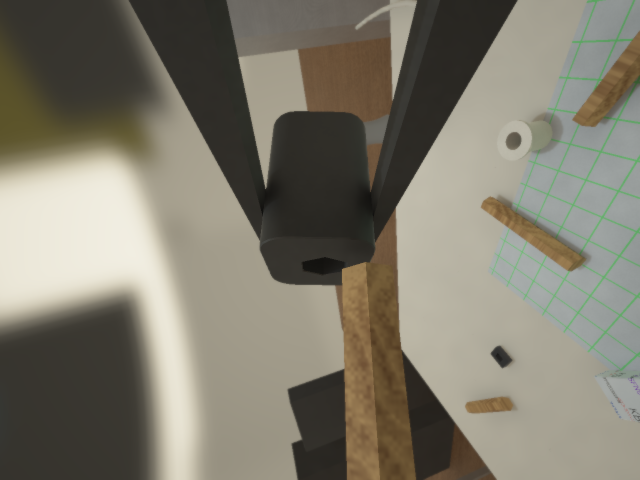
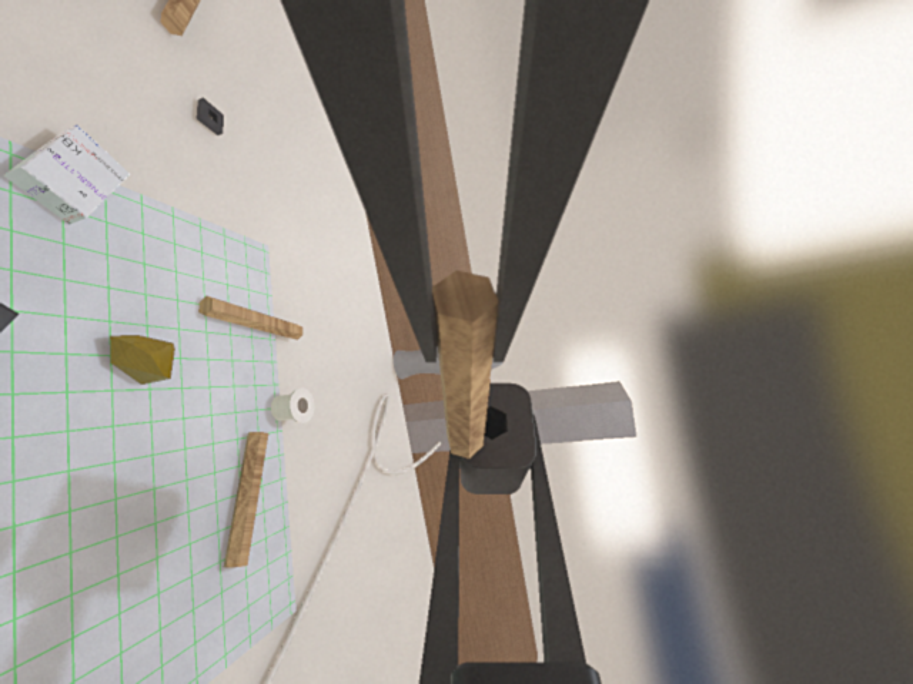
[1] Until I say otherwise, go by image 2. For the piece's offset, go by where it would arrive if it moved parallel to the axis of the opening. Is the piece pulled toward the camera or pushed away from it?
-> pulled
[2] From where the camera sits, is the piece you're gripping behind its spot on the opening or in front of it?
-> In front
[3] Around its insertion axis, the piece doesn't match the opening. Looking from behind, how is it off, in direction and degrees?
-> Counter-clockwise by 14°
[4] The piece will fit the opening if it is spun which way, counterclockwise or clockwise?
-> clockwise
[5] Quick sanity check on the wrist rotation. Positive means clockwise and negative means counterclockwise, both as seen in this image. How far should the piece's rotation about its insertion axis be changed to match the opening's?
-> 14°
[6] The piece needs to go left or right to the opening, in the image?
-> Right
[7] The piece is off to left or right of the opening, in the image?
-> Left
